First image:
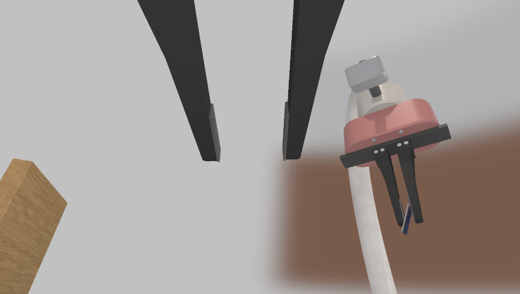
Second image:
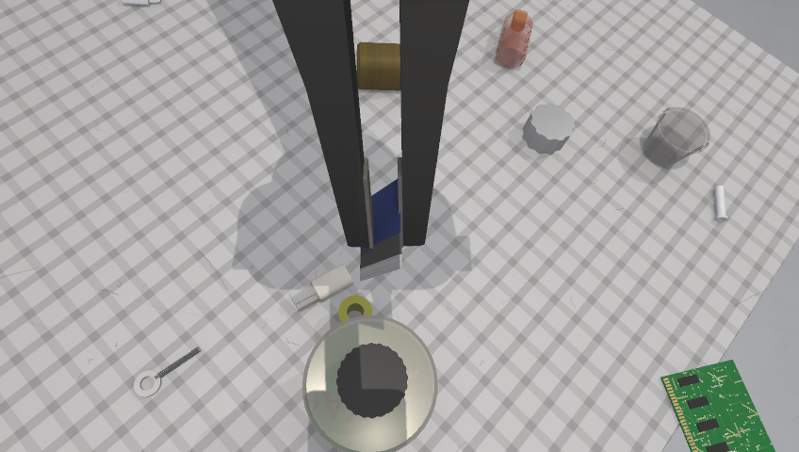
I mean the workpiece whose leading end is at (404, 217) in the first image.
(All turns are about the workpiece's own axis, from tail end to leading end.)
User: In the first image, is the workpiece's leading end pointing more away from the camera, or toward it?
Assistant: toward
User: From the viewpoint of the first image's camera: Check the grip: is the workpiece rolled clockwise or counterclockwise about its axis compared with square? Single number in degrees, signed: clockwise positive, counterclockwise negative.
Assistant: 28
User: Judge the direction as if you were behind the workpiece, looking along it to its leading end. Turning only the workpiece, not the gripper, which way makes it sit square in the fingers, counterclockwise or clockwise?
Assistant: clockwise
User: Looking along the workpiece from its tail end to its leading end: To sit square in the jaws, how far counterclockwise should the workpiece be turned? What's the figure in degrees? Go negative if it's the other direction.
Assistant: -28
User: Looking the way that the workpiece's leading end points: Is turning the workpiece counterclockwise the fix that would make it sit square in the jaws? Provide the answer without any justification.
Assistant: no
